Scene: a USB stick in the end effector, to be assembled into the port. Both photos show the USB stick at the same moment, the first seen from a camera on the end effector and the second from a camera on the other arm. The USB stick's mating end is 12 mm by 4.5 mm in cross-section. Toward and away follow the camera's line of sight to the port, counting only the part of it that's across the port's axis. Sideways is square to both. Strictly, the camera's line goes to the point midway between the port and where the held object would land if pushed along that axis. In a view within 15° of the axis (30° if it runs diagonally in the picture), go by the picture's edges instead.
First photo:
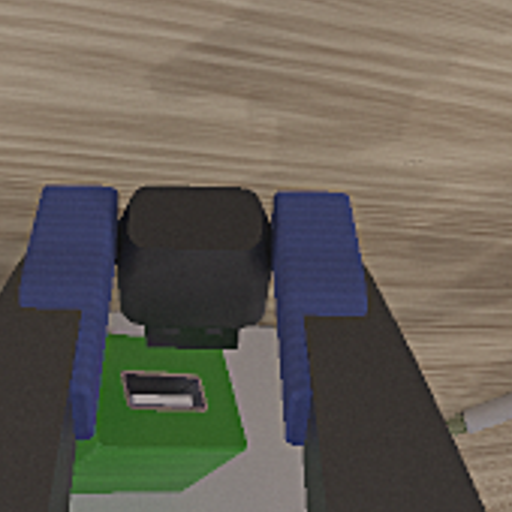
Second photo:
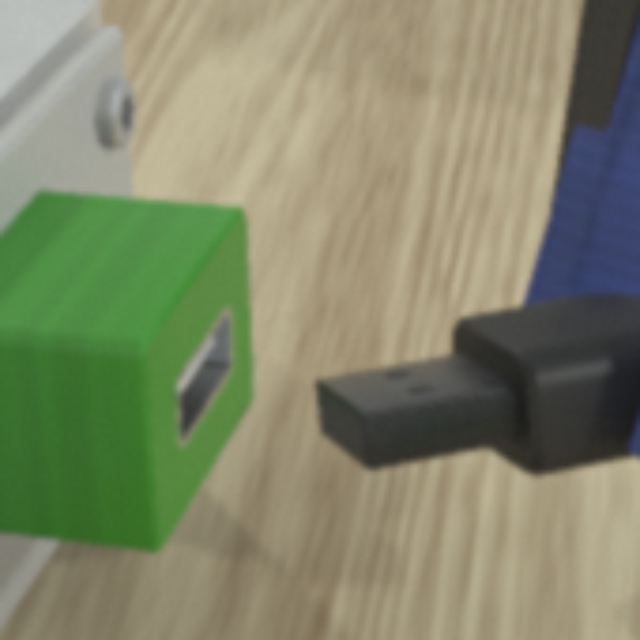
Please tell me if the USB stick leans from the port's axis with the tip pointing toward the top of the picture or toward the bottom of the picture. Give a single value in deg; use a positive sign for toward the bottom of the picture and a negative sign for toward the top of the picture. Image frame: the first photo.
+18
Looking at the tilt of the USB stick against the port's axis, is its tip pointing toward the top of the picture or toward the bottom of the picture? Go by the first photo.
Down
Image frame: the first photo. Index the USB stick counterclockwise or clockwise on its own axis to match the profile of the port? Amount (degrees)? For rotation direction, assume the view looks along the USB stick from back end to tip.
14° counterclockwise
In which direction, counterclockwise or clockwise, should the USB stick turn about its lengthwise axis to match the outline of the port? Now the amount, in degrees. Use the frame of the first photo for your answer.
14° counterclockwise
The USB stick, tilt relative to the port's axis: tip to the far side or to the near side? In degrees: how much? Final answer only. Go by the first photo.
28° to the far side
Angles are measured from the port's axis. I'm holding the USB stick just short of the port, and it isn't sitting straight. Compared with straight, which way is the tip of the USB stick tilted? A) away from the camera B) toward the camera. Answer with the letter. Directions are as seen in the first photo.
A
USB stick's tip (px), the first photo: (192, 334)
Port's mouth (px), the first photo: (165, 391)
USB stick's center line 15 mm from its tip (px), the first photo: (193, 280)
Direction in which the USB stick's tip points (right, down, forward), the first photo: [-0.03, 0.52, 0.85]
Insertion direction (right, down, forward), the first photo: [-0.55, 0.54, 0.63]
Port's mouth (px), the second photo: (204, 375)
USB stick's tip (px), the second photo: (339, 424)
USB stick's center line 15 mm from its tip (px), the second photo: (527, 389)
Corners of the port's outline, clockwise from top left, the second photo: (227, 310), (230, 366), (181, 443), (177, 385)
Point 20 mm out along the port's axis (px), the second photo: (467, 403)
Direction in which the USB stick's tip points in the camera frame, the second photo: [-0.97, 0.19, -0.18]
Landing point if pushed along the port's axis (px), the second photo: (211, 410)
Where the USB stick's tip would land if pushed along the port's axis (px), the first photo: (153, 367)
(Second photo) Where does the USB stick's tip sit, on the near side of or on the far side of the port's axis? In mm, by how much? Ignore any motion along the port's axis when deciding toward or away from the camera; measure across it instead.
3 mm to the far side
